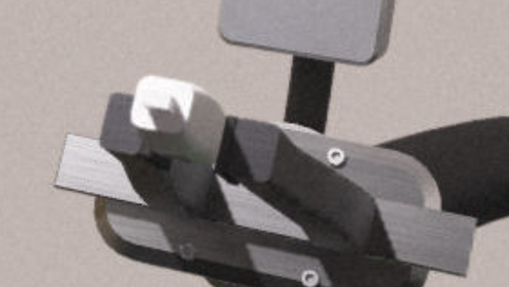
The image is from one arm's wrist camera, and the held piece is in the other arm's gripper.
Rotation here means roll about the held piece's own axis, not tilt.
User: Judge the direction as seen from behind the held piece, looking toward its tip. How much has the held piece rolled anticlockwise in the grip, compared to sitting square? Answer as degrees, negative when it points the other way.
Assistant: 0
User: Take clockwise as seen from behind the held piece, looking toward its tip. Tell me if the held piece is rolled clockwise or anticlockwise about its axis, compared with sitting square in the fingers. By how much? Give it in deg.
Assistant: 0°
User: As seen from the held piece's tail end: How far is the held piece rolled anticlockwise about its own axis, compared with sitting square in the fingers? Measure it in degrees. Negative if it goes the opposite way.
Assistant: 0
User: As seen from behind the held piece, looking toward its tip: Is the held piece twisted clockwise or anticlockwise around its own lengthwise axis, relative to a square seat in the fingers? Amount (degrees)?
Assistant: 0°
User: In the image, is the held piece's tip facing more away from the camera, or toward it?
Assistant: toward
